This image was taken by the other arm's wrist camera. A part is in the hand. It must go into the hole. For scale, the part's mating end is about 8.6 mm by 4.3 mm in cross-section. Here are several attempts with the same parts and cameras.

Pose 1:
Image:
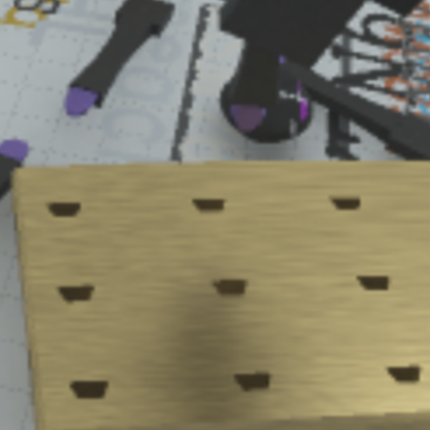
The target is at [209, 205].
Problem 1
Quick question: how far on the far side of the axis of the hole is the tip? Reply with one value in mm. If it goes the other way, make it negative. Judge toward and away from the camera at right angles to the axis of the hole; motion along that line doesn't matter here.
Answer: +1.8

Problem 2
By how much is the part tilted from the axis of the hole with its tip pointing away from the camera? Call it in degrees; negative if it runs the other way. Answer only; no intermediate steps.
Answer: +1

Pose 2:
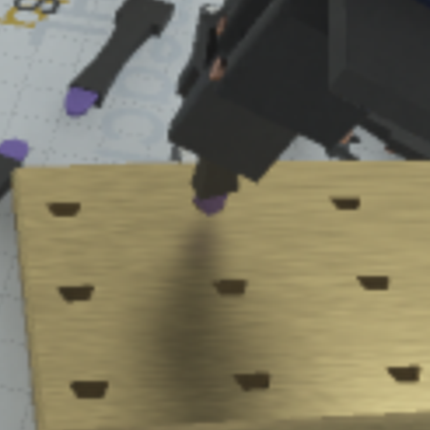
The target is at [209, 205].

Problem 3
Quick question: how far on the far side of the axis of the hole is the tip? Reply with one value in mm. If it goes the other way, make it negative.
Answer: -4.8

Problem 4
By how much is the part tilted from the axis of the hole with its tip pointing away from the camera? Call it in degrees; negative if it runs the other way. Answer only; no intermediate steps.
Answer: +6

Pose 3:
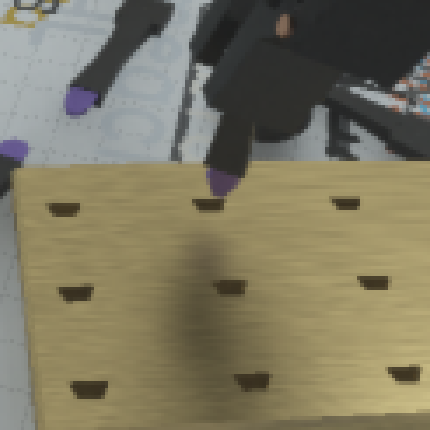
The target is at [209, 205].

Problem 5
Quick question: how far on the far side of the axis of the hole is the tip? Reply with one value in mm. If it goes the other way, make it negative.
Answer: -4.1

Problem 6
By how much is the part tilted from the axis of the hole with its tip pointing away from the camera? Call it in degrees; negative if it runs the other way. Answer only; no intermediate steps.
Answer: -4

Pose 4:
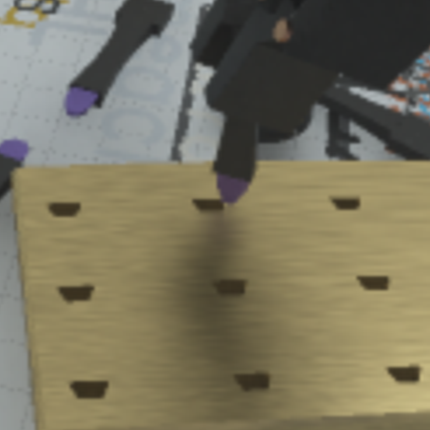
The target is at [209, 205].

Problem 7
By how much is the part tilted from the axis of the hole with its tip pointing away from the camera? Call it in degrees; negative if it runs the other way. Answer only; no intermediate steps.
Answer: -8

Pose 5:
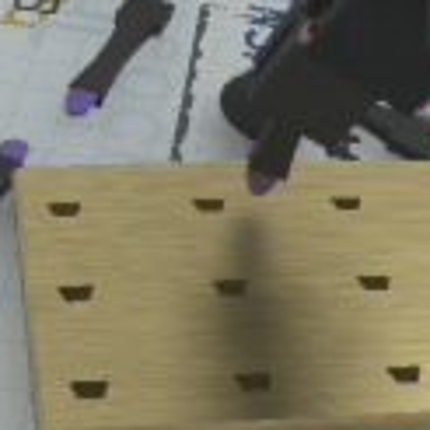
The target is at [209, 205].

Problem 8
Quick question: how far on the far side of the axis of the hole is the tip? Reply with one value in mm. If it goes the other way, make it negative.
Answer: +3.6

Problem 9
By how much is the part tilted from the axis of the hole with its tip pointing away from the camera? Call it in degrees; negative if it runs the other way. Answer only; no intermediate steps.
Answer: 0
